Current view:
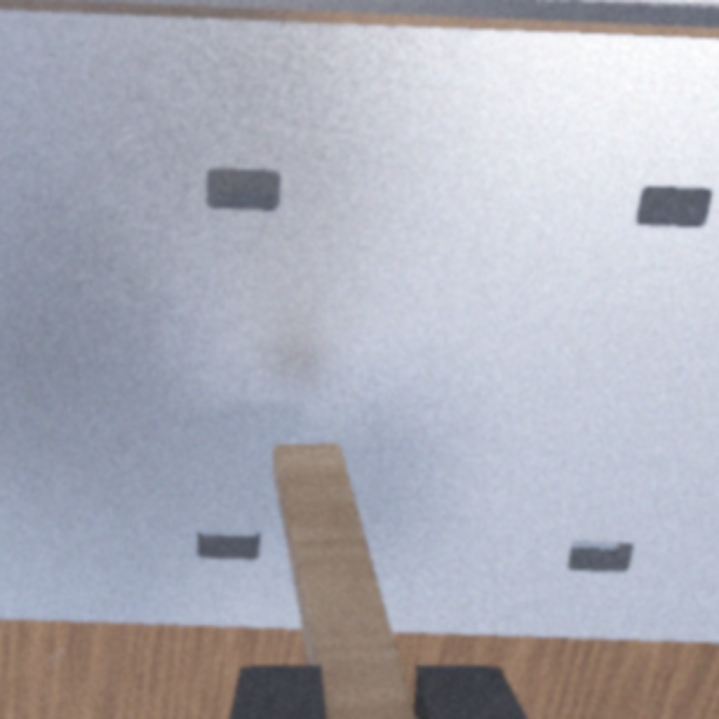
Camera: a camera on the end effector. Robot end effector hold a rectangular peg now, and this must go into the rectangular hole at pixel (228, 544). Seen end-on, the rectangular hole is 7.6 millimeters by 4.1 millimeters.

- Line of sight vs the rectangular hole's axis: 29 deg
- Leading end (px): (306, 459)

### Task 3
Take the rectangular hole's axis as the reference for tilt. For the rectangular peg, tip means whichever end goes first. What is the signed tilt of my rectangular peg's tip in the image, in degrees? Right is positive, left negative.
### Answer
-4°

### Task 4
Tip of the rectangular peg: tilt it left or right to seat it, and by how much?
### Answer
Right by 4°
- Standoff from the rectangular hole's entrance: 12.6 mm

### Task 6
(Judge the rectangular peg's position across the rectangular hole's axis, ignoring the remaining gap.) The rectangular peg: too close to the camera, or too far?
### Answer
Too close

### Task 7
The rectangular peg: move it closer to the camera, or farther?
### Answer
Farther

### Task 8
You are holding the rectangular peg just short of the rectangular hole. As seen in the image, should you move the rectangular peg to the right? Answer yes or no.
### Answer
No

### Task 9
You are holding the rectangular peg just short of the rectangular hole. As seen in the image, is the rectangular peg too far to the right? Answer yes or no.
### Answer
Yes

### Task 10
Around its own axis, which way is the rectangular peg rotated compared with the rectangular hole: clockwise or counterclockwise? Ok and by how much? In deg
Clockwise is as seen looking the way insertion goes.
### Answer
2 deg counterclockwise

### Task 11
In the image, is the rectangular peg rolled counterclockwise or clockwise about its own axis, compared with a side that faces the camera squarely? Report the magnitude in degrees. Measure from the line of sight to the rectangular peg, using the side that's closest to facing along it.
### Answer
14 deg clockwise

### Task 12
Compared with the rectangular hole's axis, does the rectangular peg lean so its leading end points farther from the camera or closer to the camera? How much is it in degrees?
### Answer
0 deg
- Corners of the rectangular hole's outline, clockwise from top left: (197, 527), (261, 529), (259, 560), (196, 558)
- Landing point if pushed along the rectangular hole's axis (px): (302, 409)
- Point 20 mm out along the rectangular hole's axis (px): (227, 633)
